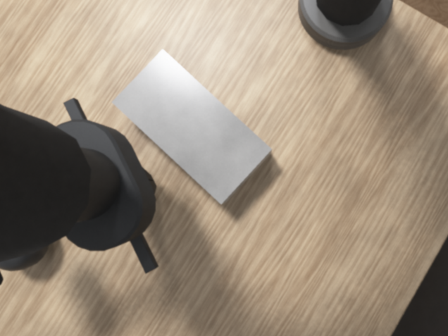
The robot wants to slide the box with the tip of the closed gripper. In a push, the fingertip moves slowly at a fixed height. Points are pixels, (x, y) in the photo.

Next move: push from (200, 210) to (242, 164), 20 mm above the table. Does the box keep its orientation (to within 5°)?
No
